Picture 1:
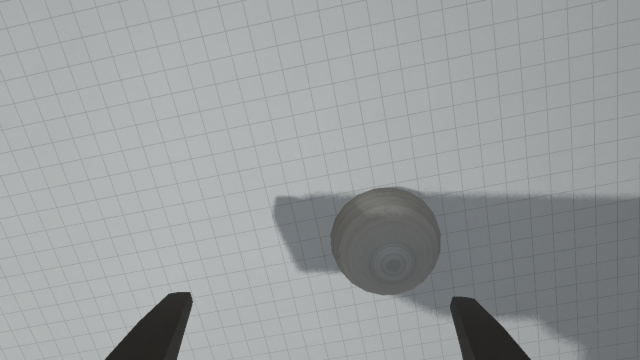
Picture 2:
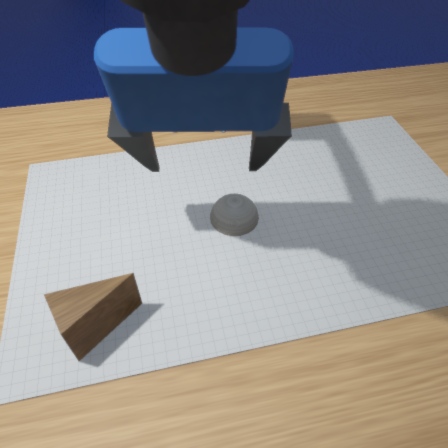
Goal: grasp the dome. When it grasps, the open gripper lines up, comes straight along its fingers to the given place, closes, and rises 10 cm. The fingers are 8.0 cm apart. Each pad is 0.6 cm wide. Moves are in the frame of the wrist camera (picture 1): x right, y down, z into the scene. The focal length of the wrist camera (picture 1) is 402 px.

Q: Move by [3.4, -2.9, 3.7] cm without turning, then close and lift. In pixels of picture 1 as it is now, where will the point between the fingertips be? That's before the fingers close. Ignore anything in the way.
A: [404, 199]

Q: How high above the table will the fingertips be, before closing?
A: 1.3 cm

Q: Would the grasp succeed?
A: No.
